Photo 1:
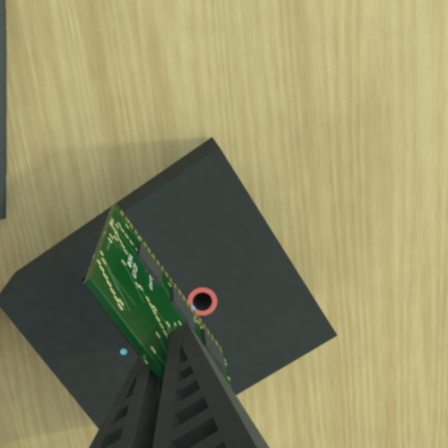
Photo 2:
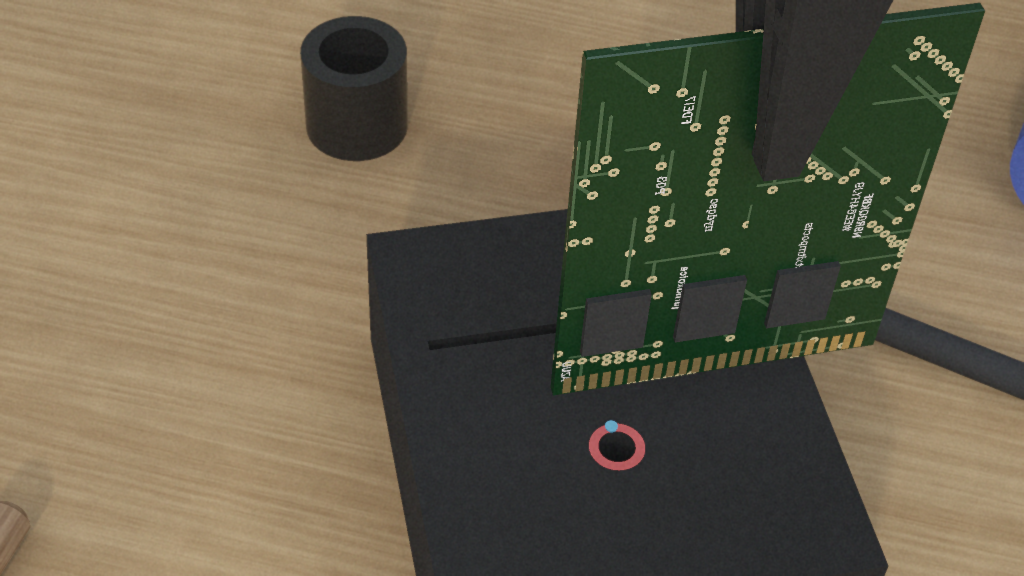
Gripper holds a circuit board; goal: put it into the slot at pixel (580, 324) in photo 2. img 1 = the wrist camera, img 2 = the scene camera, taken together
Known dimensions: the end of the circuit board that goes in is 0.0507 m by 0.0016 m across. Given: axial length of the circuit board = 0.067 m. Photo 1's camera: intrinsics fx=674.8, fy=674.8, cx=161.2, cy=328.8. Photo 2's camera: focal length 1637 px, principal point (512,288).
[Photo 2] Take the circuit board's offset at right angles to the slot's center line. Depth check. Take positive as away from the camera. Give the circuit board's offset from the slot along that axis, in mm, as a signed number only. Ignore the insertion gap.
-16

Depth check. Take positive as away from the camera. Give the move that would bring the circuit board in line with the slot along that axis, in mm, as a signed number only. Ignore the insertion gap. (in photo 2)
+16

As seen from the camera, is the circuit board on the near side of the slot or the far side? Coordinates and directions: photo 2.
near

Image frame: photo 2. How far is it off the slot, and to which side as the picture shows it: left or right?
22 mm to the right
